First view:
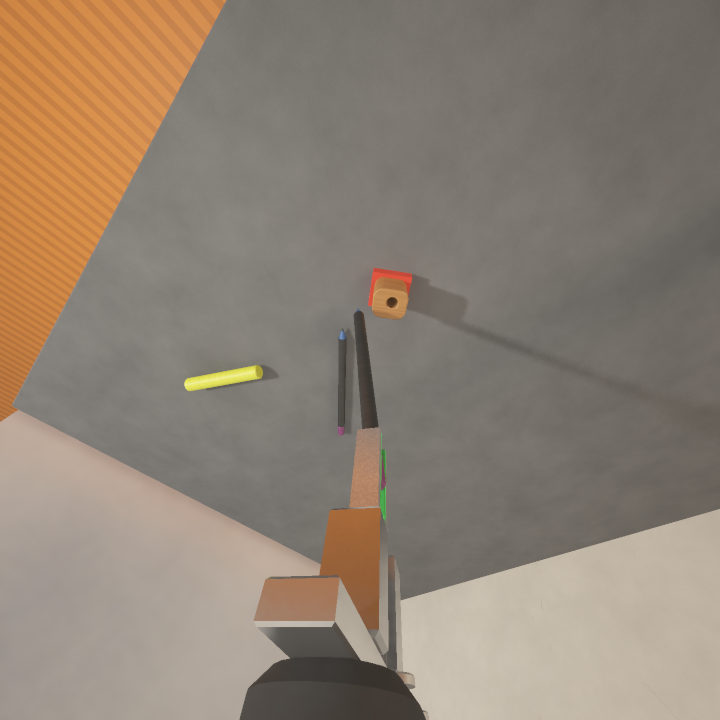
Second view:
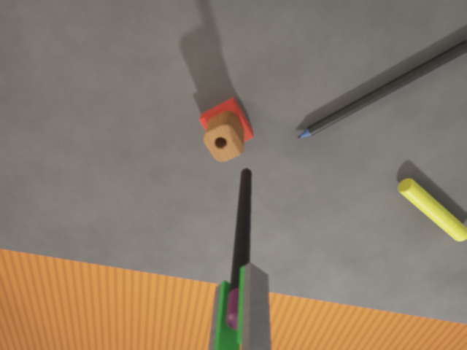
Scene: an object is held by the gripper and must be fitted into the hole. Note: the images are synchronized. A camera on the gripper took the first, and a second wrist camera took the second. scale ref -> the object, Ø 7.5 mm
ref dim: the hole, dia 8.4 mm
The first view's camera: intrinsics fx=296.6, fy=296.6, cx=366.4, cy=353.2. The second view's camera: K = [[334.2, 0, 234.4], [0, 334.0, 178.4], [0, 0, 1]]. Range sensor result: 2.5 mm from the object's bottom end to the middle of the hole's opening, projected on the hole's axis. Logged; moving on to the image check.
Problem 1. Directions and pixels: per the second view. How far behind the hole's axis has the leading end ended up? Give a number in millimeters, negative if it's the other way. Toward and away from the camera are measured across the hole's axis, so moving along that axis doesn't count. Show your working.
The second view: leading end at (246, 168), hole at (220, 143)
The first view: leading end at (358, 308), hole at (392, 303)
Let g be the gap along the axis, d the offset away from the second view's camera, and s the offset to the right in the second view
s ≈ 19.7 mm
In the second view it looks 13.5 mm out along the axis: 0.45 g + 0.89 d - 0.08 s = 13.5
In the first view it looks 2.2 mm out along the axis: 0.39 g - 0.69 d + 0.61 s = 2.2
Solving: g = 2.5 mm, d = 15.7 mm
Final answer: 15.7

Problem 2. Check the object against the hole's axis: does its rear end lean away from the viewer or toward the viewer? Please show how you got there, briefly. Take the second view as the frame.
Leading end at (246, 168)
50 mm back along its center line: (244, 201)
If it were straight, that would be at (244, 212)
The difference has a component of 10.6 px toward the viewer
At about 1.41 px/mm, that's 10.6 / 1.41 = 7.5 mm
Its rear end leans asin(7.5 / 50) = 9° that way, so its leading end points away from the viewer
Final answer: toward

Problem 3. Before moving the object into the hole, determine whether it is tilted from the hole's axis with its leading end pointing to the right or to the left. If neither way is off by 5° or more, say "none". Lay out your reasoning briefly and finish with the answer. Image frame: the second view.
Leading end at (246, 168)
50 mm back along its center line: (244, 201)
If it were straight, that would be at (244, 212)
The difference has a component of 1.7 px to the left
At about 1.76 px/mm, that's 1.7 / 1.76 = 1.0 mm
Its rear end leans asin(1.0 / 50) = 1° that way, so its leading end points to the right
Final answer: none
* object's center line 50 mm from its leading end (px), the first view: (362, 349)
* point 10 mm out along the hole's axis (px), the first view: (392, 308)
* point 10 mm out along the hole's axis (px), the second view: (219, 149)
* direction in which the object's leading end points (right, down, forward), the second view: [0.05, -0.40, 0.91]
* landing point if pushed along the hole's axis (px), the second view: (246, 166)
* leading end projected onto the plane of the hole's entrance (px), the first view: (358, 307)

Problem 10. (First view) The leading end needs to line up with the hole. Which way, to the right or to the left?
right

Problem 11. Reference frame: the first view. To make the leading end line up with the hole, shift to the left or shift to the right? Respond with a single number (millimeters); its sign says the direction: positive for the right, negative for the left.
24.8
